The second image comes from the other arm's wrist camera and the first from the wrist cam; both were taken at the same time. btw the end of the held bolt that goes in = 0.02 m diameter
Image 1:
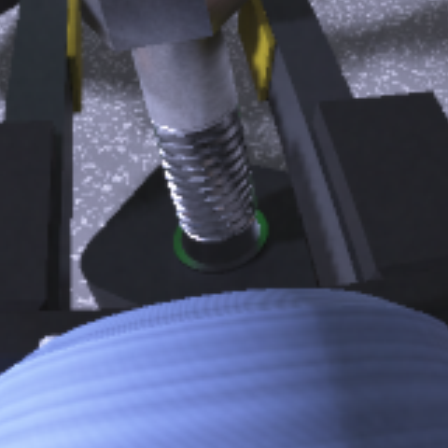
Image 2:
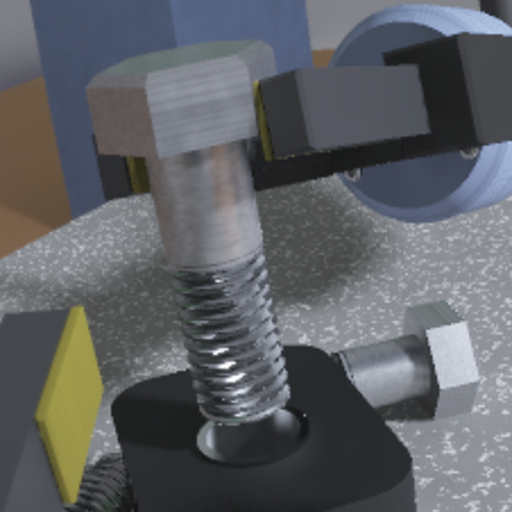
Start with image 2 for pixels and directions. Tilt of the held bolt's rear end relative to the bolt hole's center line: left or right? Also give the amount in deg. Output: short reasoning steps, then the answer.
Tip at (244, 402)
50 mm back along its center line: (199, 173)
If it were straight, that would be at (204, 173)
The difference has a component of 5.0 px left
At about 5.24 px/mm, that's 5.0 / 5.24 = 1.0 mm
Its rear end leans asin(1.0 / 50) = 1° that way, so its tip points right
So: 1° left
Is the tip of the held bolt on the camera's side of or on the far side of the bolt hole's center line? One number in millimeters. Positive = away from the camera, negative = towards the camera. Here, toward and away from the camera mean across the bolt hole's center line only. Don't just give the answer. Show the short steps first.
Image 2: tip at (244, 402), bolt hole at (253, 431)
Image 1: tip at (218, 215), bolt hole at (220, 234)
Let g be the gap along the axis, d the offset away from image 2's camera, and s the offset to the right in image 2
s ≈ -0.6 mm
In image 2 it looks 6.2 mm out along the axis: 0.87 g + 0.5 d = 6.2
In image 1 it looks 4.7 mm out along the axis: 0.69 g - 0.56 d - 0.45 s = 4.7
Solving: g = 6.8 mm, d = 0.5 mm
So: 0.5
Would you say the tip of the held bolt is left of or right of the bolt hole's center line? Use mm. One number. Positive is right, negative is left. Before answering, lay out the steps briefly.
Tip at (244, 402), bolt hole at (253, 431)
Gap along the axis ≈ 6.8 mm
Pushed straight in, it lands at (250, 430)
Its miss has a component of 2.8 px left
Scale that way ≈ 4.67 px/mm
Offset = 2.8 / 4.67 = 0.6 mm
So: -0.6
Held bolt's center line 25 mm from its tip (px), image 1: (200, 137)
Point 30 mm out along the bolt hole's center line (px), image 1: (196, 145)
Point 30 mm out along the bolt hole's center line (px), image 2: (229, 302)
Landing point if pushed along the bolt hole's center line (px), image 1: (223, 233)
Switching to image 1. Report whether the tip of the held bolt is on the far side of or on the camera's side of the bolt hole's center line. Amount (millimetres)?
0.1 mm to the camera's side
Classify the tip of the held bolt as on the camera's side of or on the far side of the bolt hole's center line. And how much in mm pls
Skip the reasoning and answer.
0.1 mm to the camera's side
